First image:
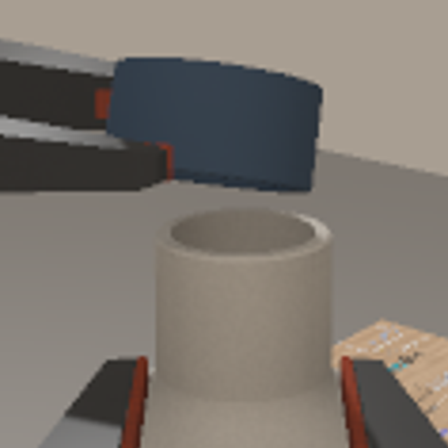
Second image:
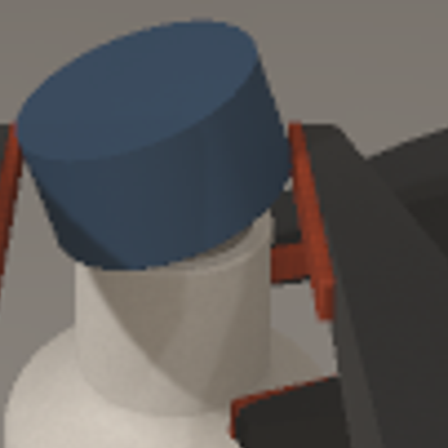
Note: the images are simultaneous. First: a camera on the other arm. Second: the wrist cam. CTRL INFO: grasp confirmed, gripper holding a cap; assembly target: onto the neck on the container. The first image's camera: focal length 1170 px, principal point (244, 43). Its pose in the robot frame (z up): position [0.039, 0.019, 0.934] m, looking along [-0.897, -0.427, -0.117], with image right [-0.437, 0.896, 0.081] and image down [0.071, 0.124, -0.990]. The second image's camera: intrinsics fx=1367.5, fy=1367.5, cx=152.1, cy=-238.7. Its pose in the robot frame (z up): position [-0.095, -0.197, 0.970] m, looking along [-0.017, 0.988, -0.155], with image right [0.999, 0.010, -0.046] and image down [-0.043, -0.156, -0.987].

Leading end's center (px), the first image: (206, 179)
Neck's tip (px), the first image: (243, 231)
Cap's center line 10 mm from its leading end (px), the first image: (215, 105)
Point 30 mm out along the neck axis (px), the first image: (241, 3)
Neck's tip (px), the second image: (172, 214)
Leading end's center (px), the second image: (173, 190)
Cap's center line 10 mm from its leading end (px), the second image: (145, 114)
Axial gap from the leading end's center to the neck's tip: 6.4 mm
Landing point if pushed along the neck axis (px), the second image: (173, 240)
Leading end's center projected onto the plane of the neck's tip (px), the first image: (206, 226)
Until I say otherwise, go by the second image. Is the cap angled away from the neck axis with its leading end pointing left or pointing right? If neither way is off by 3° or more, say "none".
Right
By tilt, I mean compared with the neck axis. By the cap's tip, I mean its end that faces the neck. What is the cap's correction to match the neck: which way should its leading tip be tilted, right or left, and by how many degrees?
Left, 18 degrees
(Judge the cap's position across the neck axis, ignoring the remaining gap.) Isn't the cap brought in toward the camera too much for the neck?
Yes
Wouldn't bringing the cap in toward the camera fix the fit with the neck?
No
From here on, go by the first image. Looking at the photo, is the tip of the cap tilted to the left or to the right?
To the left.
